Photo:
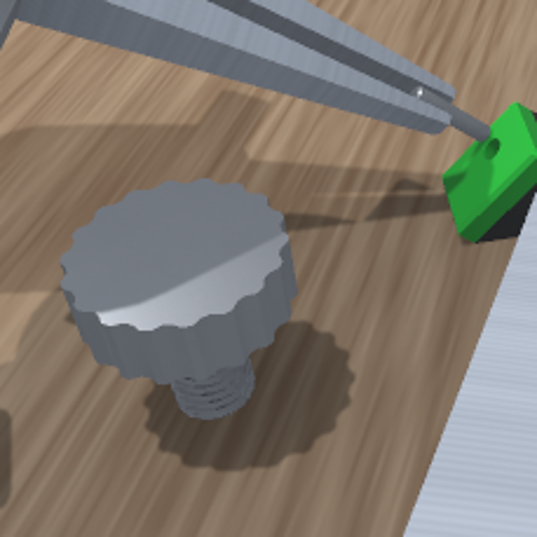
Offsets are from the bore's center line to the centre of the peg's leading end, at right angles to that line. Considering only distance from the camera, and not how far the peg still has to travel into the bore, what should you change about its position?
Move it closer to the camera
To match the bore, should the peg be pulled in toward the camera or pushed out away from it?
Pulled in
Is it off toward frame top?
Yes
